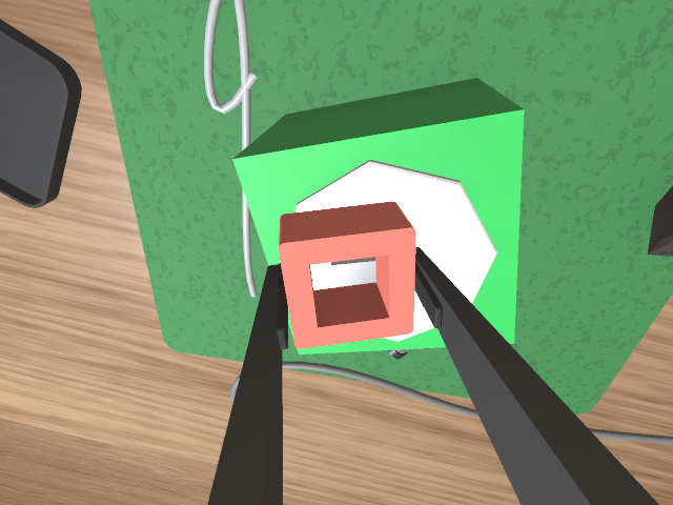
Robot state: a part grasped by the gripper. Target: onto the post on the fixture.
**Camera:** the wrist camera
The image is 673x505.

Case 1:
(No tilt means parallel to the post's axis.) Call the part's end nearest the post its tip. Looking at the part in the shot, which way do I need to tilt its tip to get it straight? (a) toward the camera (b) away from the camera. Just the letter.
a
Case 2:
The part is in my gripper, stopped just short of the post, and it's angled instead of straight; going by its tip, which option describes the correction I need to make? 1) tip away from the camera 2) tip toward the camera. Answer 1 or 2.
2
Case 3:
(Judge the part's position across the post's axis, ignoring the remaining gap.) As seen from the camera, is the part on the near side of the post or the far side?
near
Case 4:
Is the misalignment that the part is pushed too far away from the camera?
No
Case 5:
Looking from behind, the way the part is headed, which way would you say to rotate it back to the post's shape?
Counterclockwise.
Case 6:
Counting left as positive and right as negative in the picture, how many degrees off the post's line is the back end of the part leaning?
-14°
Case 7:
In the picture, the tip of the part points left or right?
left
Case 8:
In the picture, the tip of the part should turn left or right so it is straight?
right
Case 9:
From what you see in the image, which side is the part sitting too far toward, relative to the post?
The left
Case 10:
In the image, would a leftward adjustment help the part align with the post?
No
